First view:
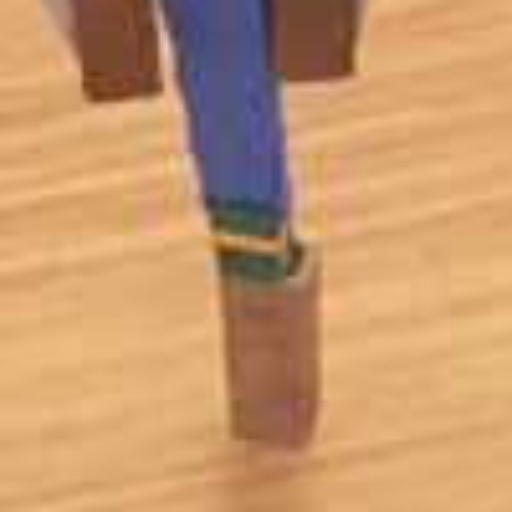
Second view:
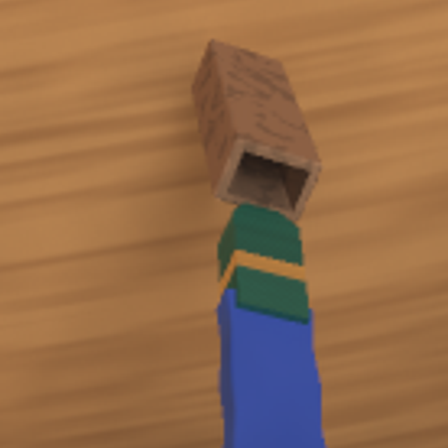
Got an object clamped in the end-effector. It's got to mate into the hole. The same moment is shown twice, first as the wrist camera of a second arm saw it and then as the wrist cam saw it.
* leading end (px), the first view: (258, 273)
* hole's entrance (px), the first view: (268, 256)
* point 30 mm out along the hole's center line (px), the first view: (260, 85)
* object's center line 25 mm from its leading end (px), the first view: (242, 167)
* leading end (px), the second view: (256, 215)
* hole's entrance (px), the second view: (268, 182)
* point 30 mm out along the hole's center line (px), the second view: (304, 302)
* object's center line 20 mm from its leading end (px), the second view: (265, 324)
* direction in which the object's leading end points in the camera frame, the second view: [0.05, -0.48, 0.87]
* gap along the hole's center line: 1.3 mm
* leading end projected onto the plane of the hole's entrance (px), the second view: (255, 211)
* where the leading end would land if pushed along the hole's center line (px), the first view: (259, 280)

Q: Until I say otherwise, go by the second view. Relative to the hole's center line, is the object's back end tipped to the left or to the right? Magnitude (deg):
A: 6.4° left

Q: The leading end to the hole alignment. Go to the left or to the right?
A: right

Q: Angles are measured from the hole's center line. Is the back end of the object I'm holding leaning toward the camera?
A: No.

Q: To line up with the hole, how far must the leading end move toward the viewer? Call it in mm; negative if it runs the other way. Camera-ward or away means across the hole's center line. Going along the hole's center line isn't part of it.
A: 3.4
